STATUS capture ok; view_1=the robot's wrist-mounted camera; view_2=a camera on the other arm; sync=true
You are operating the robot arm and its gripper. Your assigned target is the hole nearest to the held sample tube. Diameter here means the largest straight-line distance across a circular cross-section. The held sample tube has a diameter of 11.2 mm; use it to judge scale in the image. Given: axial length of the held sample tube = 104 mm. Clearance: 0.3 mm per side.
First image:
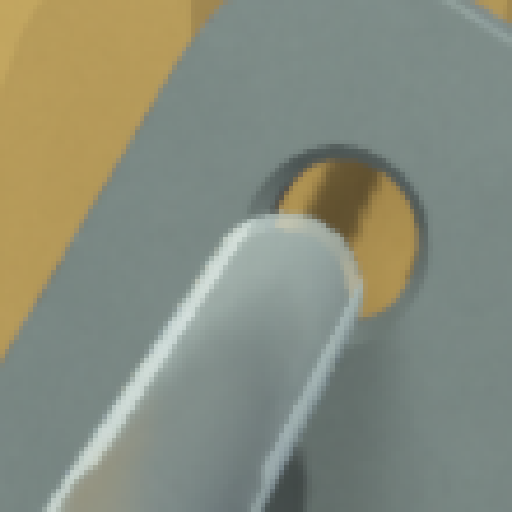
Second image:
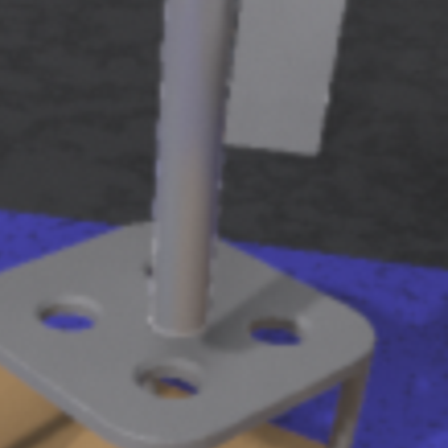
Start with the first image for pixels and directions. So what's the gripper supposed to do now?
Tilt the held sample tube's back end 4.6 degrees to the left and 10.5 degrees toward the top of the picture, pivoting on its tip. Move the held sample tube 0.9 mm toward the top of the picture. Then slide it straight in.
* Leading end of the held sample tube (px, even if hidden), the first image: (287, 286)
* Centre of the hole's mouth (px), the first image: (335, 245)
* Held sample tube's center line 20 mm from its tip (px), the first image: (215, 409)
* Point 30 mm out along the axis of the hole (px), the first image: (199, 334)
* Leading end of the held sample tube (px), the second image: (179, 328)
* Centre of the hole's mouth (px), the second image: (170, 377)
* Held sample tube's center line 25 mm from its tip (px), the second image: (188, 189)
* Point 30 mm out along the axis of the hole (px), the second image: (185, 230)
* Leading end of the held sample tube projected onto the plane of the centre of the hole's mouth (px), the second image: (174, 374)
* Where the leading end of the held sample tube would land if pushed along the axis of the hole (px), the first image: (329, 259)
